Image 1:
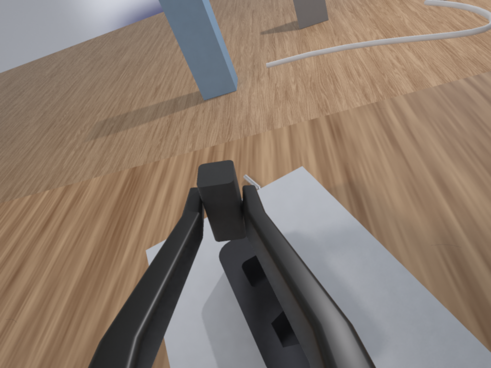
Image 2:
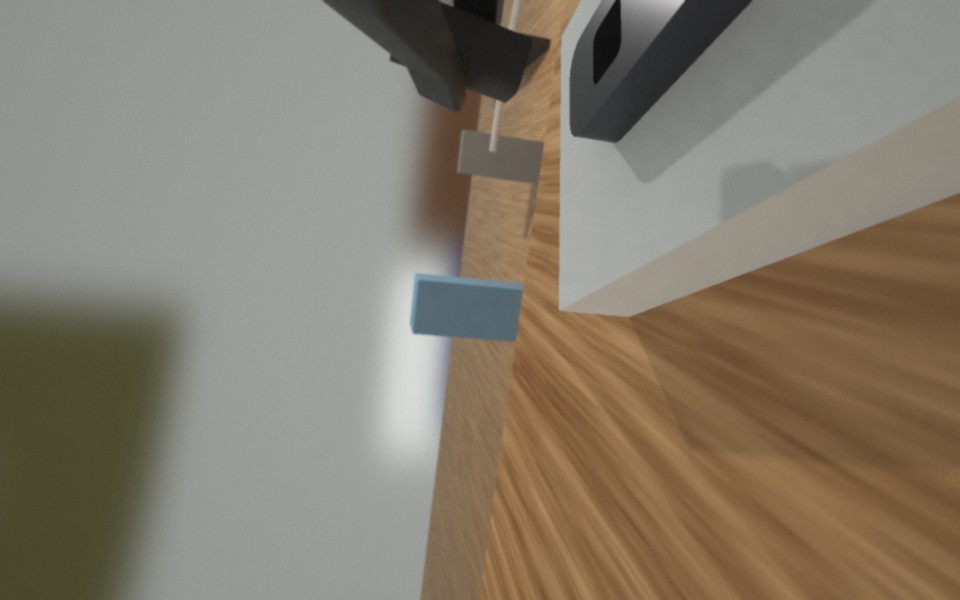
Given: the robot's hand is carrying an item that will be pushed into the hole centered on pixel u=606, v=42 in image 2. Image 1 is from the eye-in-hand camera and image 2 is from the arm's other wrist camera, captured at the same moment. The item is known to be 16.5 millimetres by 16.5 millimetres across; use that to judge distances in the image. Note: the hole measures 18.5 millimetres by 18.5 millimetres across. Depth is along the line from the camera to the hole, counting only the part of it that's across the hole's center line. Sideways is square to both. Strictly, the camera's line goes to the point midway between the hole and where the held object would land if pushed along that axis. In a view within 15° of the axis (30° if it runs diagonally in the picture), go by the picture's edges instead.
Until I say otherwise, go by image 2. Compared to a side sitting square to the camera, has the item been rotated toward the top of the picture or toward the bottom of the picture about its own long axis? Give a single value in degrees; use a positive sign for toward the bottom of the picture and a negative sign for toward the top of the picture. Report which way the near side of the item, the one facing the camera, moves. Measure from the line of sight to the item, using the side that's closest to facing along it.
-19
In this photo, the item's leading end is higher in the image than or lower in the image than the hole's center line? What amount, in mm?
lower, 12.2 mm
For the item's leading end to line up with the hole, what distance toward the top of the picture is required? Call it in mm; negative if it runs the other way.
12.2
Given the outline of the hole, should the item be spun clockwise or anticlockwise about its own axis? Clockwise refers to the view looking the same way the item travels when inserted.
anticlockwise
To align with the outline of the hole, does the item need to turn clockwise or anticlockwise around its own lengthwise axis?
anticlockwise
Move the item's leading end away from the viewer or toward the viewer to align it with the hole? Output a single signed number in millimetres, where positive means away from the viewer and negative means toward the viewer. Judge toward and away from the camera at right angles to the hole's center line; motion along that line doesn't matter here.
-8.3
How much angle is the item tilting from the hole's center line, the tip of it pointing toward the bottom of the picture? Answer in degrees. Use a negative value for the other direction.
9
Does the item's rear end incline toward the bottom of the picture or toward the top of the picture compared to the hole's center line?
up
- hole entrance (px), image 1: (261, 267)
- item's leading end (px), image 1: (230, 227)
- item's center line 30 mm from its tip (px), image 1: (218, 184)
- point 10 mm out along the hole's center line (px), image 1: (255, 256)
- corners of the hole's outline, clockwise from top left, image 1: (239, 264), (269, 247), (284, 271), (252, 289)
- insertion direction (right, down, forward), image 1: [0.32, 0.72, 0.62]
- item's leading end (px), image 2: (518, 72)
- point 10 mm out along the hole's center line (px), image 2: (573, 35)
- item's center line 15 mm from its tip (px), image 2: (471, 54)
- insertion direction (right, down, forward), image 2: [0.97, 0.09, 0.21]
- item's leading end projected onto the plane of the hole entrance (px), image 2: (586, 84)
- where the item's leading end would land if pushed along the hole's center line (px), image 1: (244, 253)
